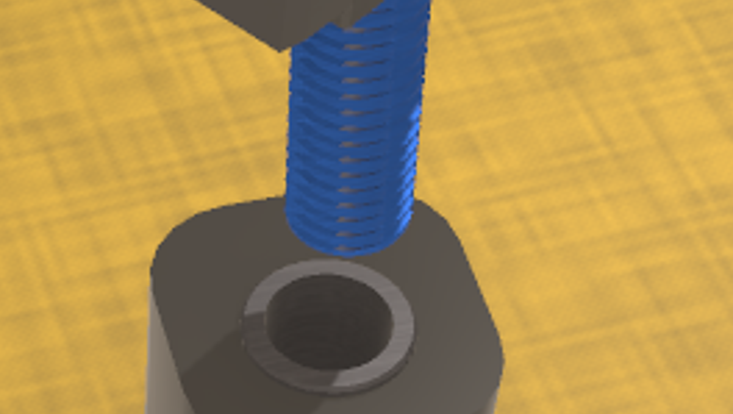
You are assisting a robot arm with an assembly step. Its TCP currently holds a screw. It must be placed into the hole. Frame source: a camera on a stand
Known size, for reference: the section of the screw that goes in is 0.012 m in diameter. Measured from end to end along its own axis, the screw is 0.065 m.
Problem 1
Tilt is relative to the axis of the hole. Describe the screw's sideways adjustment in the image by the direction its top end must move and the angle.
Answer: Right, 2°

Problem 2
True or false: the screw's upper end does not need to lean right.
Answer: false

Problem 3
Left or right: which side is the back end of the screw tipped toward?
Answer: Left

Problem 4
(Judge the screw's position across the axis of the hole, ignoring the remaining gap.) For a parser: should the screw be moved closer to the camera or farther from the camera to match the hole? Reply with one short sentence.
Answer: It should be moved closer to the camera.

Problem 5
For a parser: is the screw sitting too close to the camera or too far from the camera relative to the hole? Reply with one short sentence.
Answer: It is too far from the camera.

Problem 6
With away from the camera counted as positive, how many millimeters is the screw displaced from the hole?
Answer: 3 mm
